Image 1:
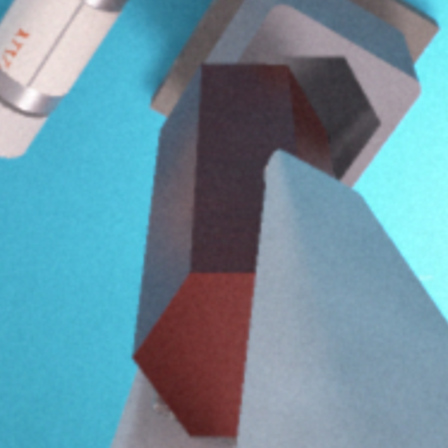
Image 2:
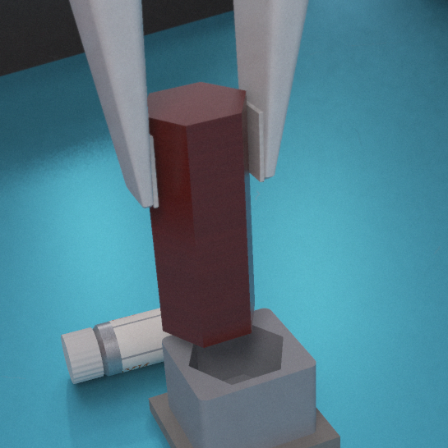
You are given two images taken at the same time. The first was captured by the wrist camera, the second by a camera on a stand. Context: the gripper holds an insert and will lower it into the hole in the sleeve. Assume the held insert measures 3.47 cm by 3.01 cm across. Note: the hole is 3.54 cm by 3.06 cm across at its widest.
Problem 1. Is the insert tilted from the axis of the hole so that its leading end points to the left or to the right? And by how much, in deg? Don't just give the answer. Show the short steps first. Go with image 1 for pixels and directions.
Leading end at x=243, y=130
50 mm back along its center line: x=245, y=257
If it were straight, that would be at x=245, y=257
The difference has a component of 0.0 px to the right
At about 5.84 px/mm, that's 0.0 / 5.84 = 0.0 mm
Its rear end leans asin(0.0 / 50) = 0° that way
Answer: 0 degrees
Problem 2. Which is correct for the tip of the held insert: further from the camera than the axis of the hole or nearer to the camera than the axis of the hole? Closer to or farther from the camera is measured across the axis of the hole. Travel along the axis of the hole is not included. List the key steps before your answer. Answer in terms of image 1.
Image 1: leading end at x=243, y=130, hole at x=299, y=122
Image 2: leading end at x=209, y=316, hole at x=236, y=351
Let g be the gap along the axis, d the offset away from image 1's camera, and s the offset to the right in image 1
s ≈ -12.0 mm
In image 1 it looks 0.4 mm out along the axis: 0.43 g + 0.9 d + 0.05 s = 0.4
In image 2 it looks 12.1 mm out along the axis: 0.79 g - 0.52 d - 0.32 s = 12.1
Solving: g = 8.5 mm, d = -3.0 mm
Answer: Nearer
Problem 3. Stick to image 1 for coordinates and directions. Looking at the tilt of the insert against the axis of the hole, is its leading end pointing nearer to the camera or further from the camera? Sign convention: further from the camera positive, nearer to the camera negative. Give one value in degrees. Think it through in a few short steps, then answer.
Leading end at x=243, y=130
50 mm back along its center line: x=245, y=257
If it were straight, that would be at x=245, y=257
The difference has a component of 0.0 px nearer to the camera
At about 4.99 px/mm, that's 0.0 / 4.99 = 0.0 mm
Its rear end leans asin(0.0 / 50) = 0° that way
Answer: 0
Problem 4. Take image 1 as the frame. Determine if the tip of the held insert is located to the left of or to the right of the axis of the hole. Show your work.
Leading end at x=243, y=130, hole at x=299, y=122
Gap along the axis ≈ 8.5 mm
Pushed straight in, it lands at x=243, y=113
Its miss has a component of 56.0 px to the left
Scale that way ≈ 4.67 px/mm
Offset = 56.0 / 4.67 = 12.0 mm
Answer: Left
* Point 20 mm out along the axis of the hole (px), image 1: x=304, y=164
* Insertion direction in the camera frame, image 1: [-0.04, -0.45, 0.89]
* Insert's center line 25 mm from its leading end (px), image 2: x=204, y=255
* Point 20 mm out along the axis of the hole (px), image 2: x=233, y=302
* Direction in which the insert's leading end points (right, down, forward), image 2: [0.09, 0.86, 0.51]
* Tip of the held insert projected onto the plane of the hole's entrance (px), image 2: x=210, y=336
